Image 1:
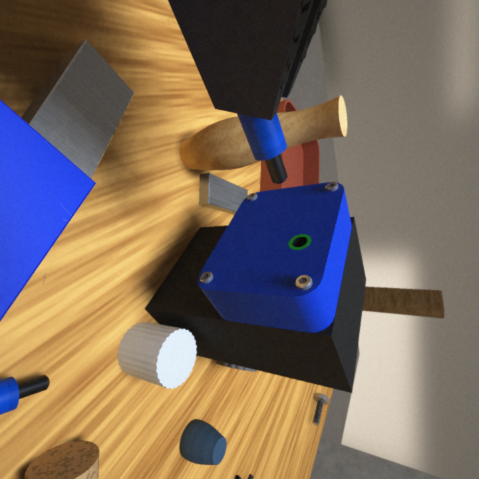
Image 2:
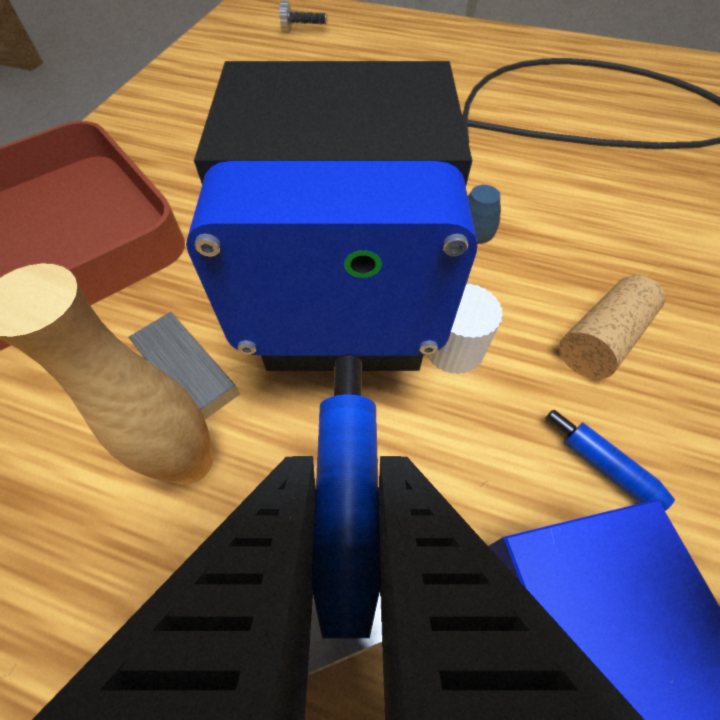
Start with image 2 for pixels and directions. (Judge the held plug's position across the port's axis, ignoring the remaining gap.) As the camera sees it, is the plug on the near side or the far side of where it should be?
the far side
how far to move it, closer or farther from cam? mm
closer, 1 mm
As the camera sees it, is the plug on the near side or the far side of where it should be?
the far side
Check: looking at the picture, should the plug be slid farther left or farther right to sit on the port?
Farther right
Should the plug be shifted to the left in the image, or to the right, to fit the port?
It should be shifted to the right.
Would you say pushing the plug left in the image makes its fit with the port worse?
Yes
